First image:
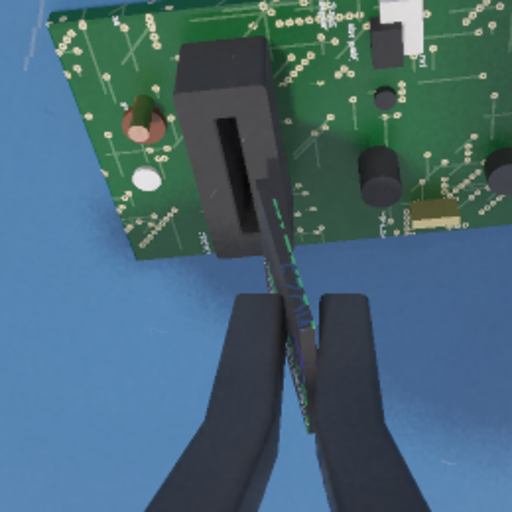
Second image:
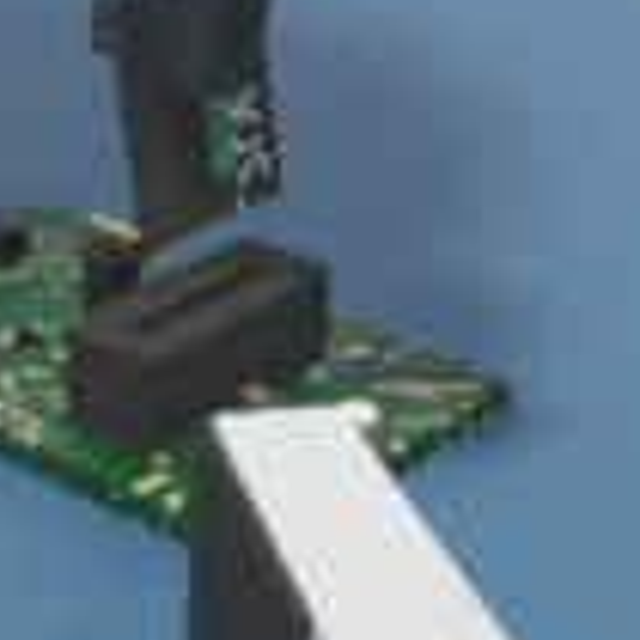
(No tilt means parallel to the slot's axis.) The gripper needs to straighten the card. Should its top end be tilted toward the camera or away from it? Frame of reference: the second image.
toward

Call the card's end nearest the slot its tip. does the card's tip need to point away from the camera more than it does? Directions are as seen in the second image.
yes

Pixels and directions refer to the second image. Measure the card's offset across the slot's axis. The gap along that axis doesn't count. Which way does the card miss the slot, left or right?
right

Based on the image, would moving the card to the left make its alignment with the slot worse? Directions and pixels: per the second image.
No

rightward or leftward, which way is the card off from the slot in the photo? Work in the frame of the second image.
rightward

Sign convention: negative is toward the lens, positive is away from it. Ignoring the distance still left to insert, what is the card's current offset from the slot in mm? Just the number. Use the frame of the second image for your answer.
7.4

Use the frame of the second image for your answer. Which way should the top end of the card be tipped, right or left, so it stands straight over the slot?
It should be tipped right.

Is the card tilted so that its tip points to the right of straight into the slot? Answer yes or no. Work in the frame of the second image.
yes
